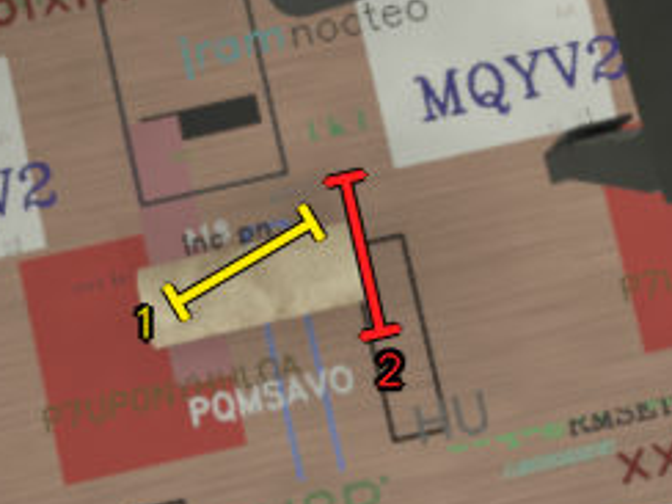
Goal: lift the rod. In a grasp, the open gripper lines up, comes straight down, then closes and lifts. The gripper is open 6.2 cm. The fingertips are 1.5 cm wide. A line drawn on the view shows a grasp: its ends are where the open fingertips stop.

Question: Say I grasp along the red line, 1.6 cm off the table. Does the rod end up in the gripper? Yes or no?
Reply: Yes
